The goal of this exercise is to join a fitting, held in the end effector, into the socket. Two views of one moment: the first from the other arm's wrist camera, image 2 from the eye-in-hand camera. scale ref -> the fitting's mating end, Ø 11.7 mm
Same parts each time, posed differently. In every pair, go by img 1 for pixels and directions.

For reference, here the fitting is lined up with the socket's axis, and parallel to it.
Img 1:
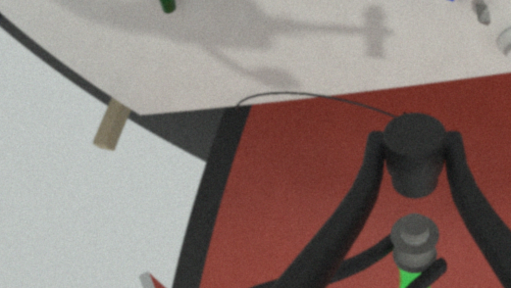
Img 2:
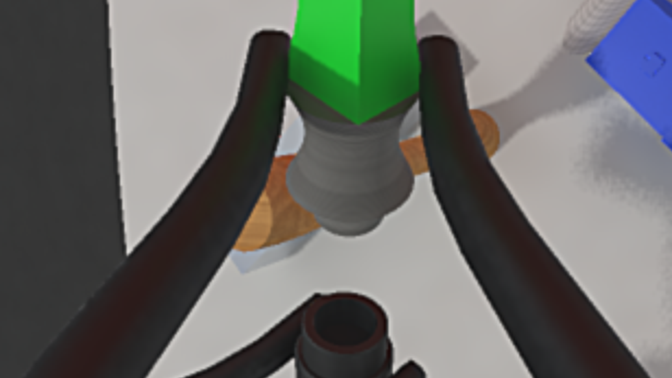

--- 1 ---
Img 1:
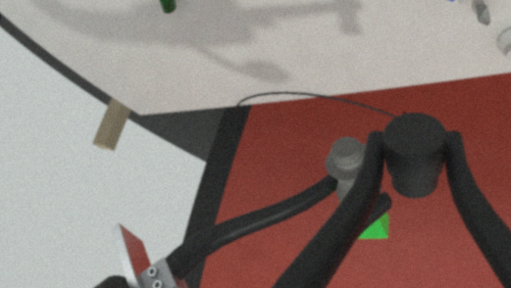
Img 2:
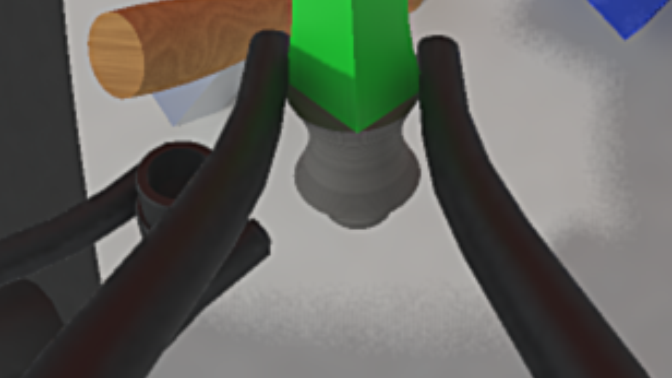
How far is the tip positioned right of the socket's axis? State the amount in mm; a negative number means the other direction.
-24.1
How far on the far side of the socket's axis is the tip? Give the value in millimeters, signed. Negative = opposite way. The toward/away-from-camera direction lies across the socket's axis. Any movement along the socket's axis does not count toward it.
21.9
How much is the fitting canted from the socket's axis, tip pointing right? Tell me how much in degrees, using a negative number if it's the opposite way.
-5
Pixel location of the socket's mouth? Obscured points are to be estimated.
(414, 180)
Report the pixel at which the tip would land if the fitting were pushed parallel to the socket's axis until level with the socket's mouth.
(344, 142)

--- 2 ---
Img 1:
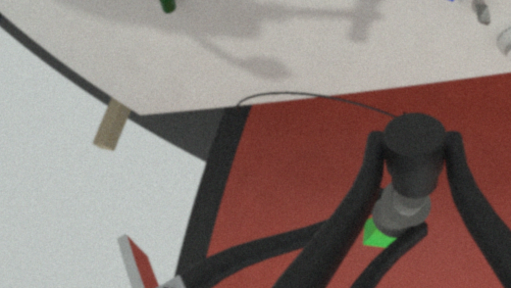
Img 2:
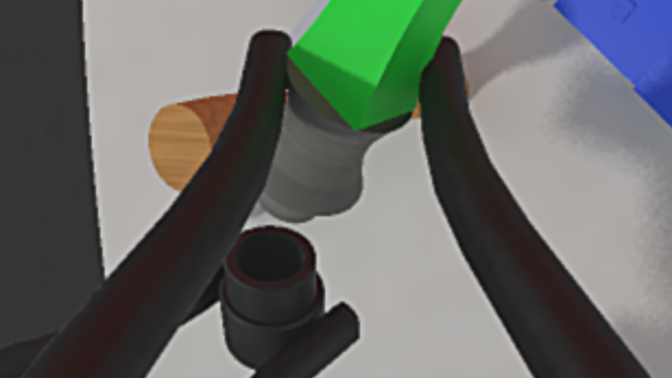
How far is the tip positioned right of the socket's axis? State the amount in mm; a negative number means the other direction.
-1.0
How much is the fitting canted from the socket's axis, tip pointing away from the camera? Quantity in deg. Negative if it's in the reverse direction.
-15
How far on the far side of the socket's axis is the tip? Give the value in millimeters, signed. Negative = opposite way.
3.3
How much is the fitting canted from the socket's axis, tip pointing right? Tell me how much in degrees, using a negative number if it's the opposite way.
16
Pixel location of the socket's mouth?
(414, 180)
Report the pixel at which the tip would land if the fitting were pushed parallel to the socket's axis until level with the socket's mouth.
(411, 173)

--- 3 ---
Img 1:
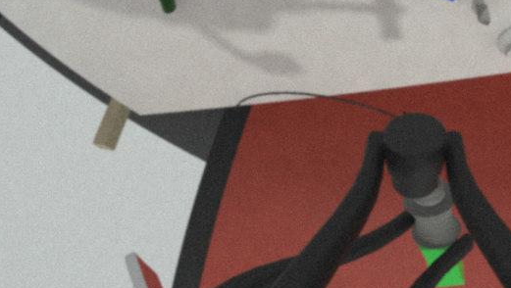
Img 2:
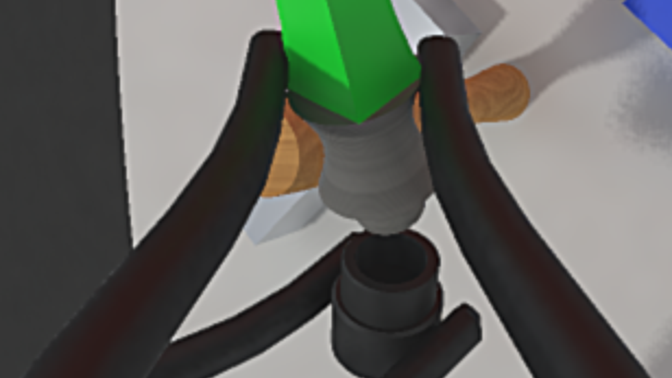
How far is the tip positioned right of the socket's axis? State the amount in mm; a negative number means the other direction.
4.1
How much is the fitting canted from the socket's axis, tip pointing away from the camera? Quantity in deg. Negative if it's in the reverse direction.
10
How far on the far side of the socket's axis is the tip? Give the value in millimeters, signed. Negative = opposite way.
3.8
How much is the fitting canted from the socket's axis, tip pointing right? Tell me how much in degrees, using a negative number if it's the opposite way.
-10
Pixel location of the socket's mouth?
(414, 180)
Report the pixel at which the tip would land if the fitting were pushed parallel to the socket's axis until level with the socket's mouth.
(426, 172)

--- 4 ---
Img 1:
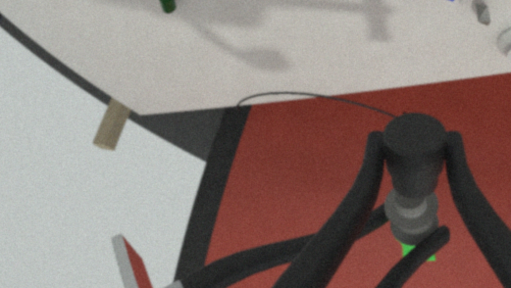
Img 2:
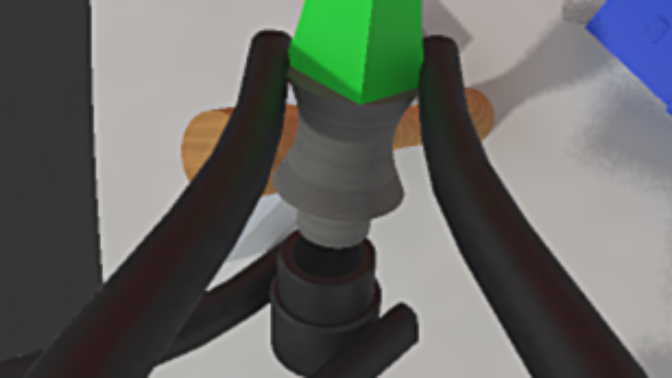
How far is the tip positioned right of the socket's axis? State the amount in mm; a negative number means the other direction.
-1.8
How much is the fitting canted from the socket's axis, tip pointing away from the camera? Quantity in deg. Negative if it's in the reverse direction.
-9
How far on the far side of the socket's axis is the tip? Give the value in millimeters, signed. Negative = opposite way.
-1.0
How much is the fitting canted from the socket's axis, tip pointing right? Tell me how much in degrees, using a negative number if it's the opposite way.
-4
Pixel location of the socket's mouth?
(414, 180)
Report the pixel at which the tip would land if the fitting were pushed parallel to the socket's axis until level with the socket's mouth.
(409, 182)

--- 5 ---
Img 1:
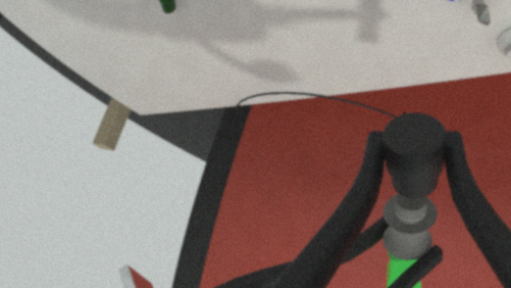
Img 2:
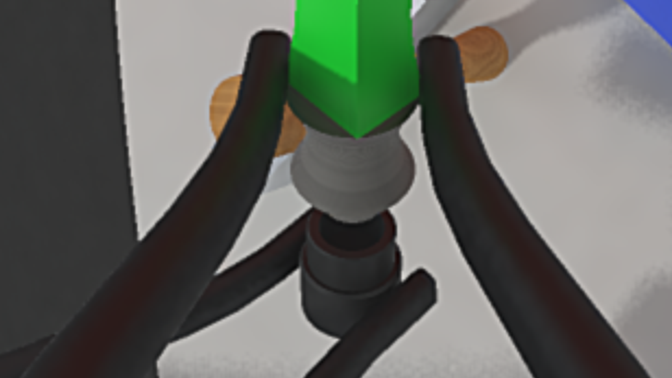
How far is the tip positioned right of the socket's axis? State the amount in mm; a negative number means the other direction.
-1.2
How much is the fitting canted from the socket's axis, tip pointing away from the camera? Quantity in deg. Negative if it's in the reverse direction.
5
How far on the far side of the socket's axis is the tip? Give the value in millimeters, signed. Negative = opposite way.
-1.0
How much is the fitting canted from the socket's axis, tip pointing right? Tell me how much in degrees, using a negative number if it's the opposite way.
4
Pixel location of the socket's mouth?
(414, 180)
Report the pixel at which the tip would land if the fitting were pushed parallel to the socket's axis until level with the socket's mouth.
(411, 182)
